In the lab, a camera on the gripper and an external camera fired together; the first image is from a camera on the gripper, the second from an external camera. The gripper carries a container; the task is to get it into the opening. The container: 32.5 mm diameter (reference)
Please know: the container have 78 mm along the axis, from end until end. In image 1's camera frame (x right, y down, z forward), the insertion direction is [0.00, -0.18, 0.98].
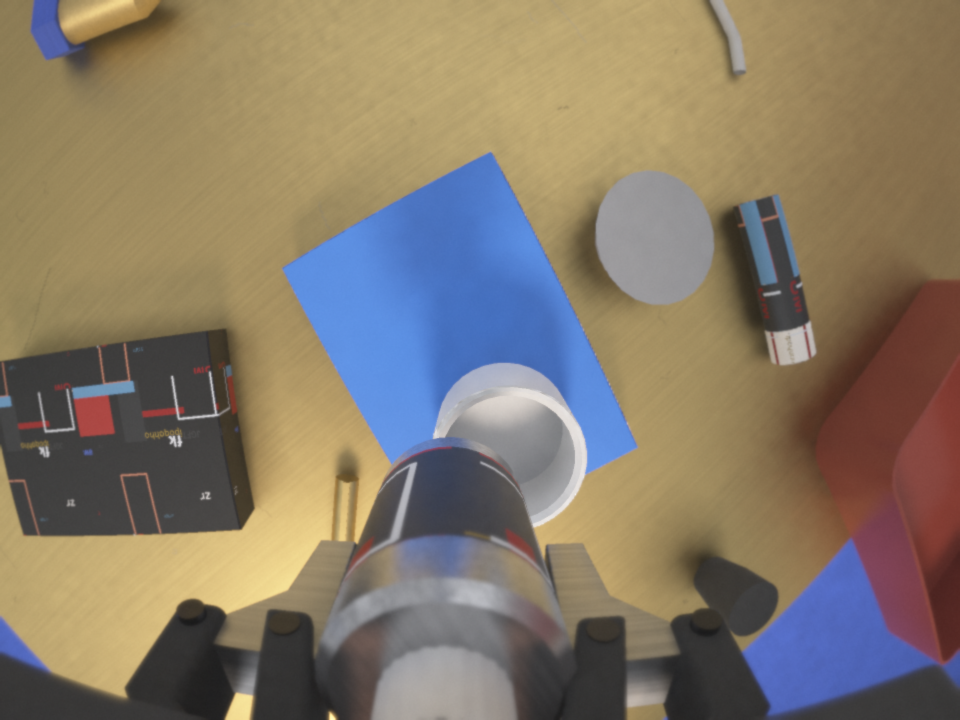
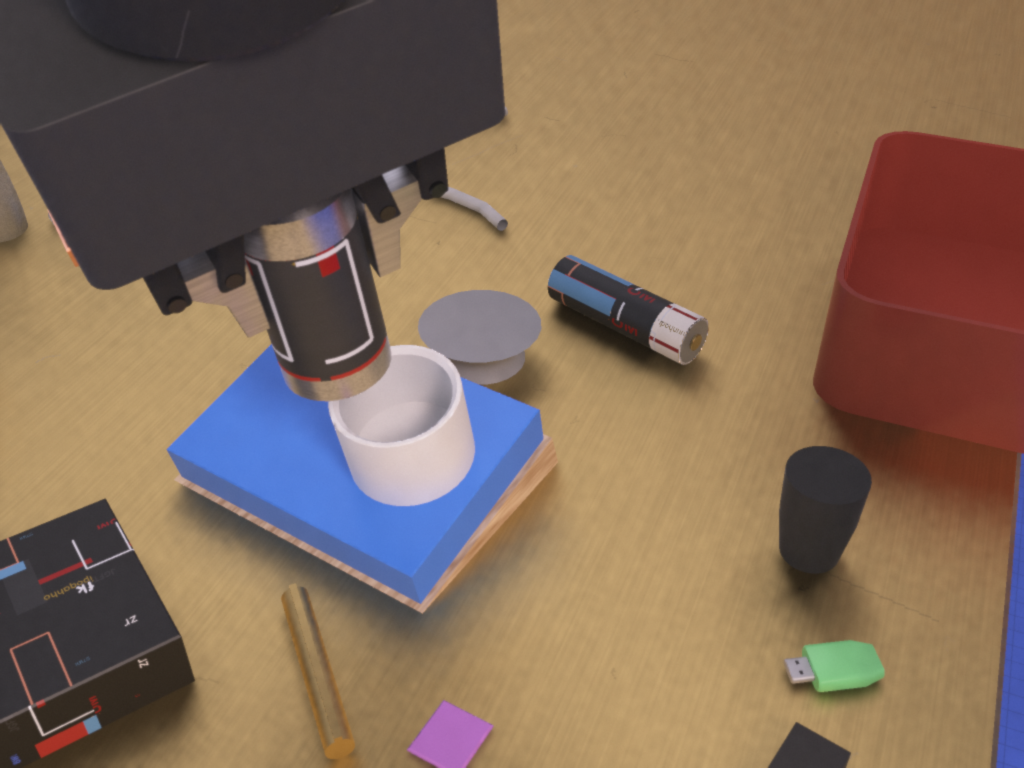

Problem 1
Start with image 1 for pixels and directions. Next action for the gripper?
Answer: Tilt the container's back end 2.3 degrees left and 3.9 degrees farther from the camera, pivoting on its leading end. Move the container 14.4 mm right. Then slide it straight in.
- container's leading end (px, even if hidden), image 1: (450, 502)
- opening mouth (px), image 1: (508, 463)
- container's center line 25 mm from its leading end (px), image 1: (449, 551)
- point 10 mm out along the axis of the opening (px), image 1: (510, 477)
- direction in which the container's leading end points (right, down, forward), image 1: [-0.04, -0.12, 0.99]
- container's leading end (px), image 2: (338, 367)
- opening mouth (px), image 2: (394, 393)
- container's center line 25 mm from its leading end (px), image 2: (319, 302)
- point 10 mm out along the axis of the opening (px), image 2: (388, 372)
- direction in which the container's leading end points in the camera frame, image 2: [0.11, 0.72, 0.69]
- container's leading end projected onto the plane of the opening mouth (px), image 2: (355, 415)
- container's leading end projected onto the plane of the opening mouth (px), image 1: (454, 466)
